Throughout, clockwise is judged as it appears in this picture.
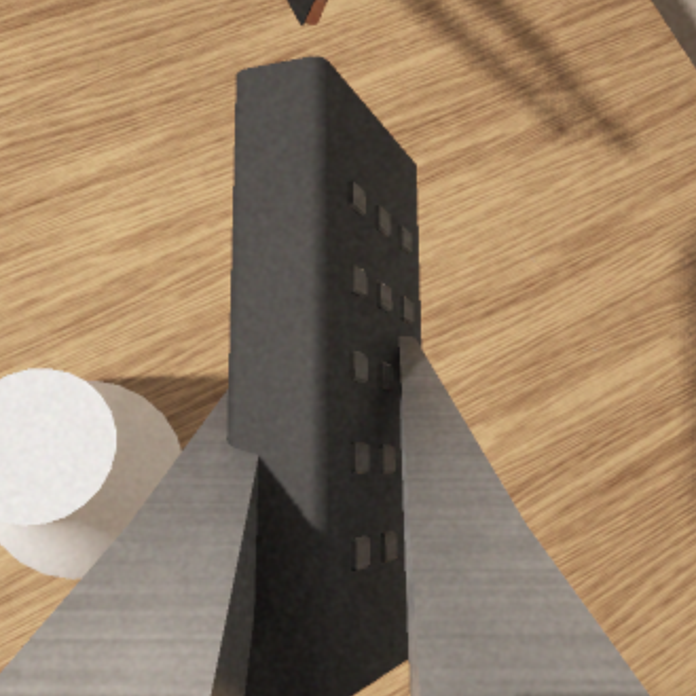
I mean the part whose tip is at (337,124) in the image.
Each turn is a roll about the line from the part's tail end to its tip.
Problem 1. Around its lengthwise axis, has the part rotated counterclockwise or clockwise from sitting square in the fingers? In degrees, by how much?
Counterclockwise, 20 degrees
